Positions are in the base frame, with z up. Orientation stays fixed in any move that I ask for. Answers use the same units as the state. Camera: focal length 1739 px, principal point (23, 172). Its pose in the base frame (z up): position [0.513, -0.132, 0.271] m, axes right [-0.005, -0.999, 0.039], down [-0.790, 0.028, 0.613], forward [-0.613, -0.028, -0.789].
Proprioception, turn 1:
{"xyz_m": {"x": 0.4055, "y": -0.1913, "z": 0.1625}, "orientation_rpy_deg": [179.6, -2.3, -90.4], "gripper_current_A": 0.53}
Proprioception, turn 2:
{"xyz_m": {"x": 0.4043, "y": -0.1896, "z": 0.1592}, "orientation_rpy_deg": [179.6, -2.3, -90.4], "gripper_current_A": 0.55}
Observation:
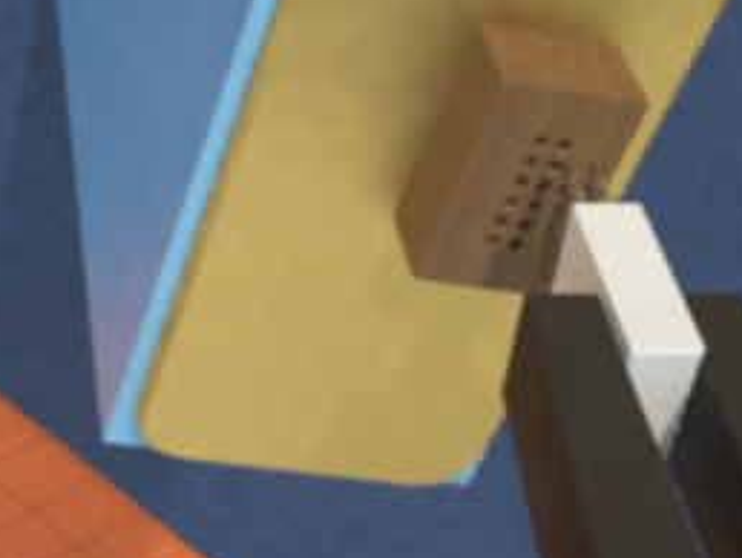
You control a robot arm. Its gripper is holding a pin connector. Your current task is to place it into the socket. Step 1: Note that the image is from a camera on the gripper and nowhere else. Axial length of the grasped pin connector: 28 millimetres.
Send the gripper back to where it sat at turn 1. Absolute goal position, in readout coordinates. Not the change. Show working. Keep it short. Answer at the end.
Now at {"x": 0.4043, "y": -0.1896, "z": 0.1592}
Move by {"x": 0.0012, "y": -0.0017, "z": 0.0033}
x: 0.4043 + 0.0012 = 0.4055
y: -0.1896 - 0.0017 = -0.1913
z: 0.1592 + 0.0033 = 0.1625
So: {"x": 0.4055, "y": -0.1913, "z": 0.1625}
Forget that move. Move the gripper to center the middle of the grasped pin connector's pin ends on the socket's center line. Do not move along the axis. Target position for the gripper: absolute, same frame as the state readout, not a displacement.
{"x": 0.4049, "y": -0.1863, "z": 0.1592}
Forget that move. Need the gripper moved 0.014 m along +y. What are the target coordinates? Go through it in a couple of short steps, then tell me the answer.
Now at {"x": 0.4043, "y": -0.1896, "z": 0.1592}
Move by {"x": 0.0000, "y": 0.0140, "z": 0.0000}
x: 0.4043 + 0.0000 = 0.4043
y: -0.1896 + 0.0140 = -0.1756
z: 0.1592 + 0.0000 = 0.1592
So: {"x": 0.4043, "y": -0.1756, "z": 0.1592}
